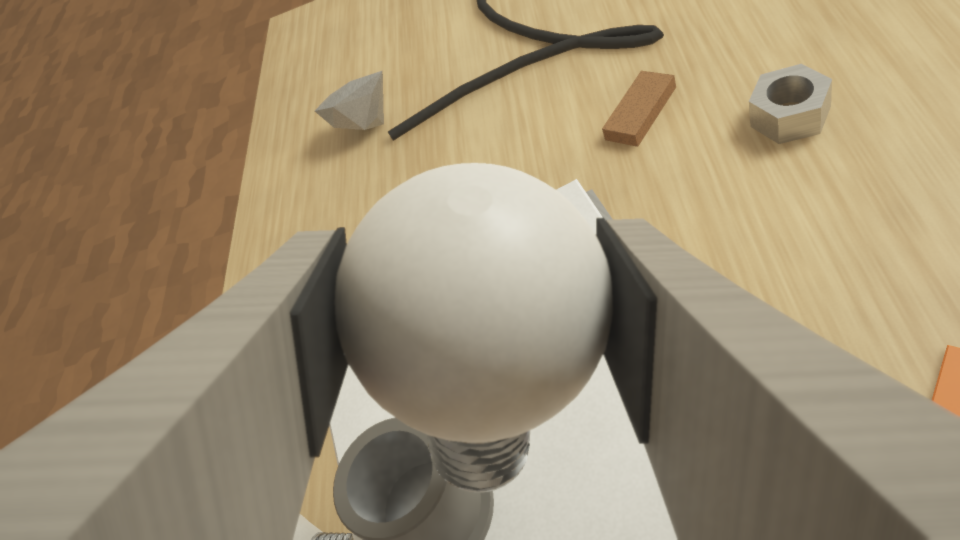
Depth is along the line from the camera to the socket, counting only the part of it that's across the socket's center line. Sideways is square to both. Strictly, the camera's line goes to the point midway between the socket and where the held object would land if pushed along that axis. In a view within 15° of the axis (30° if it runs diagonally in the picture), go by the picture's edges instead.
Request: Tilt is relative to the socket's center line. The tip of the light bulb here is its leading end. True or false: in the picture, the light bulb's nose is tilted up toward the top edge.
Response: False
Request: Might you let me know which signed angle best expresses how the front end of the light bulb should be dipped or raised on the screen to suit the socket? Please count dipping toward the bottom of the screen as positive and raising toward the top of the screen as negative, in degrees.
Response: -16.7°
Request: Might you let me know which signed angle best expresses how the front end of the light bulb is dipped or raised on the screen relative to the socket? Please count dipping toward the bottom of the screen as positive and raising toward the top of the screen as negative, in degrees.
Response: +16.7°
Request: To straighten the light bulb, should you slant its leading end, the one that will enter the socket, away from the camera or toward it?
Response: toward
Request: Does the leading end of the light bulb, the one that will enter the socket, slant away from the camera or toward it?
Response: away
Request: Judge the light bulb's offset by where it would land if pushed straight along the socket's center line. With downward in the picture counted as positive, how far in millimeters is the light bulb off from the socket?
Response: -14.2 mm
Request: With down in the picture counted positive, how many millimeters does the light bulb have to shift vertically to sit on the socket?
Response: 14.2 mm
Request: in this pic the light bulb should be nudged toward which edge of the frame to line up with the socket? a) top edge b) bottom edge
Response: b
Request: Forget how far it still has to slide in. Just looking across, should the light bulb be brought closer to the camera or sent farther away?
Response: farther away
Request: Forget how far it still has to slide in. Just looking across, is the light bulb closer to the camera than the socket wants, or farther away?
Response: closer
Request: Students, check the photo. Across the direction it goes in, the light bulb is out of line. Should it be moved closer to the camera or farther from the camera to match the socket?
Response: Farther
